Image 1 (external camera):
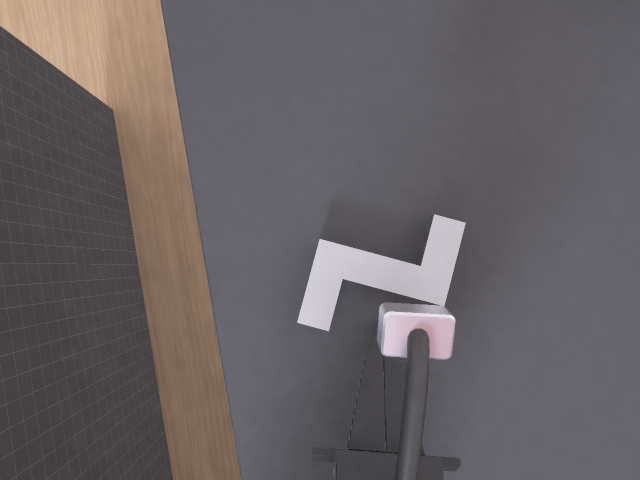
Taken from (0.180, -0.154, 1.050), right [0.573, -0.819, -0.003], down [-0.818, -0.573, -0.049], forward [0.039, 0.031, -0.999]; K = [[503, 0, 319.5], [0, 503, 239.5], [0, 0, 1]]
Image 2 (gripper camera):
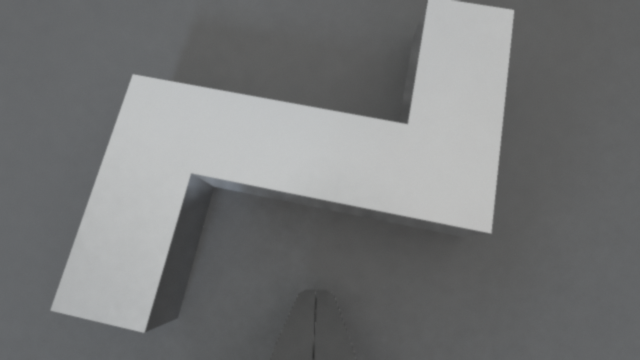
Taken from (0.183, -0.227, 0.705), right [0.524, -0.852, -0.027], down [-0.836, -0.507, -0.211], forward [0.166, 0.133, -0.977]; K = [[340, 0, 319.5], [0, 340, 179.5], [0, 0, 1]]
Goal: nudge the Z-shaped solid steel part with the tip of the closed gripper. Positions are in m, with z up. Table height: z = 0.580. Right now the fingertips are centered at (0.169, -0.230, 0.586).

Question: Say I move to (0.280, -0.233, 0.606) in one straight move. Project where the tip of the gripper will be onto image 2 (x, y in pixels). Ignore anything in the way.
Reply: (500, 5)

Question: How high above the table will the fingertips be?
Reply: 0.026 m

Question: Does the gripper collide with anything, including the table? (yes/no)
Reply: yes

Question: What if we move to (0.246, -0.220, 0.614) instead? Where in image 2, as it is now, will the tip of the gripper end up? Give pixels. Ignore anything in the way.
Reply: (420, 52)
